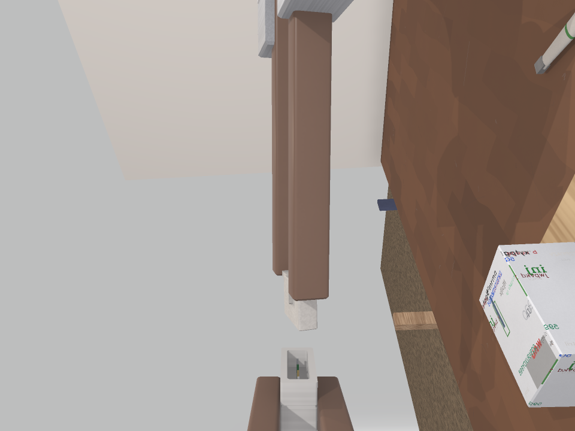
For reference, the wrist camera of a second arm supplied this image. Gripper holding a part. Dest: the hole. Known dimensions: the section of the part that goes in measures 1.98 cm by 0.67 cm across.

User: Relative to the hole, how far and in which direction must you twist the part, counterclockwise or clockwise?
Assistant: Twist it 14.8° clockwise.

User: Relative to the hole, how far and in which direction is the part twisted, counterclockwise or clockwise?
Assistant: It's twisted 14.8° counterclockwise.

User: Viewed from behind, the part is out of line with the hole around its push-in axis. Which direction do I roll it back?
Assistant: Clockwise

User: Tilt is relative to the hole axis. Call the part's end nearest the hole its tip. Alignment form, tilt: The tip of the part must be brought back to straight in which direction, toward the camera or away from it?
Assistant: The tip must be brought back 1.6° away from the camera.

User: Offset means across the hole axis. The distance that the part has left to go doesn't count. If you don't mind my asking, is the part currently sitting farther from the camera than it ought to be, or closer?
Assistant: farther

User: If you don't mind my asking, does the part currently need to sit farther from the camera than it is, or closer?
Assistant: closer

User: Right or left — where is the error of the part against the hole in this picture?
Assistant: Right
